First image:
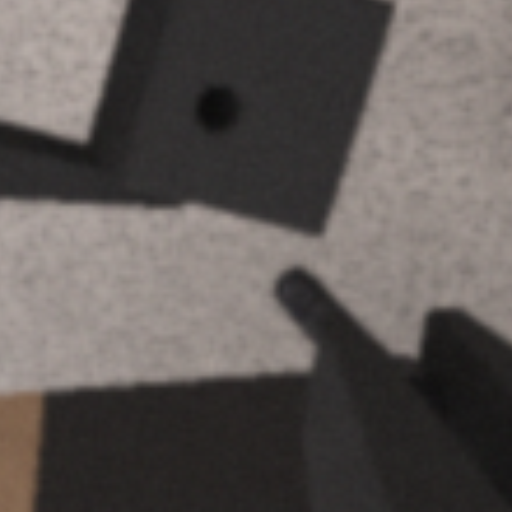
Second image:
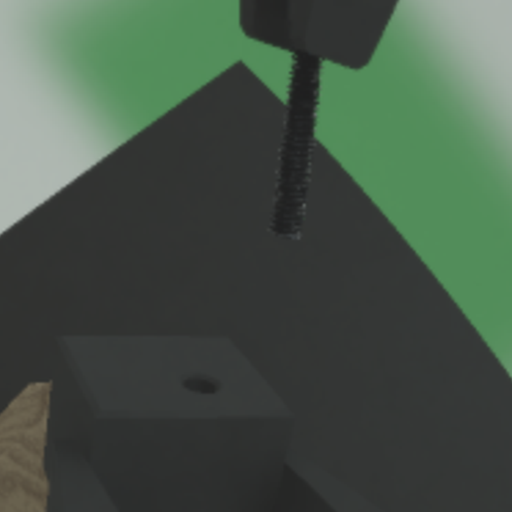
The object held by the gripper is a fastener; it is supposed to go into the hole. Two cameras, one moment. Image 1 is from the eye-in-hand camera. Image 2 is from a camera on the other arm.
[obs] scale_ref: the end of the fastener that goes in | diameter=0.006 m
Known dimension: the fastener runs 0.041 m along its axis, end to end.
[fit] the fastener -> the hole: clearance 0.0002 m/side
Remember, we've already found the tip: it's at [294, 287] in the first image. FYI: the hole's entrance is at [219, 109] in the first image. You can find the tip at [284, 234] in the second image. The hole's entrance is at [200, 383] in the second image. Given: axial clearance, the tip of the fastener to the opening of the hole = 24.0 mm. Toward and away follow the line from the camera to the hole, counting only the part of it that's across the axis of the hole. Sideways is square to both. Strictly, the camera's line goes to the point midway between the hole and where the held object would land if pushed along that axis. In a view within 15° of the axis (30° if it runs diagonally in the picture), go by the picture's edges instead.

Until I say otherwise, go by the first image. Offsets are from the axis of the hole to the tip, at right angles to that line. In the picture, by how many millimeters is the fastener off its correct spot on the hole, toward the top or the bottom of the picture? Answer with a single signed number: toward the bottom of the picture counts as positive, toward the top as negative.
+17.5 mm
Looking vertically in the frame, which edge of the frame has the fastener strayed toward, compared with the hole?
The bottom edge
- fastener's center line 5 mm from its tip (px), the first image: [306, 300]
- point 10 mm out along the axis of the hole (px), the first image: [238, 124]
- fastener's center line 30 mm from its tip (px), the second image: [306, 61]
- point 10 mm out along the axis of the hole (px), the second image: [209, 328]
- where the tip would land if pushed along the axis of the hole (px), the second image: [262, 360]
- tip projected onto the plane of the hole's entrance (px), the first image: [246, 235]
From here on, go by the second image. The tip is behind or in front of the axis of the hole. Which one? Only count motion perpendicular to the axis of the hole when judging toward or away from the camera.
behind
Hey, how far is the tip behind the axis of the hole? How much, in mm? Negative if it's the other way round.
15.1
